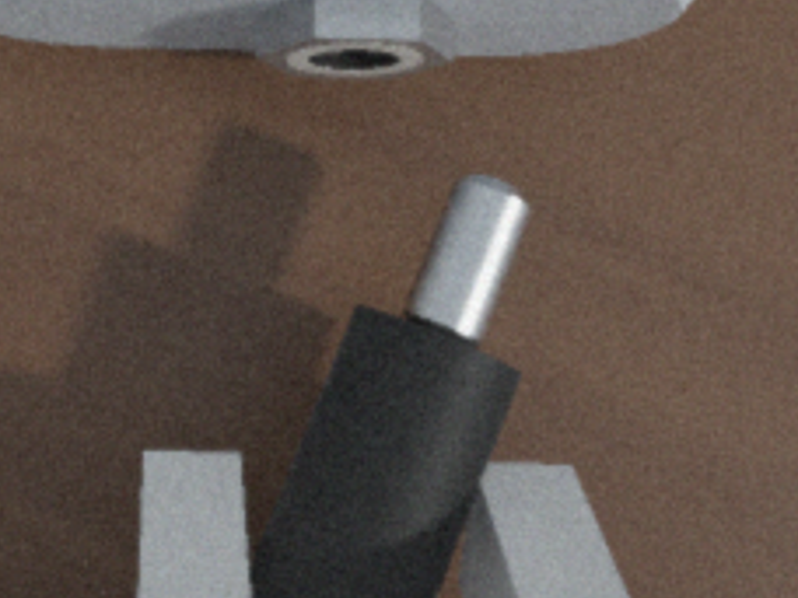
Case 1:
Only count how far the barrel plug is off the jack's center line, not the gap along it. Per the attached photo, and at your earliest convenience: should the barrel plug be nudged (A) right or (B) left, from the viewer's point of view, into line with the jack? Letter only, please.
B

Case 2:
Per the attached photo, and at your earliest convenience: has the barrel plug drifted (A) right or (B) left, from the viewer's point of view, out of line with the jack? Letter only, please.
A

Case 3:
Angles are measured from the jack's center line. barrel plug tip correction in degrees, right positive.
-22

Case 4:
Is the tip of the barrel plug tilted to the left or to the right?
The tip is tilted to the right.

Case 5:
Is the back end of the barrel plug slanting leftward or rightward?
It slants leftward.

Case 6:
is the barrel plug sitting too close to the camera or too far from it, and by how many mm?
too far from the camera, 2.2 mm
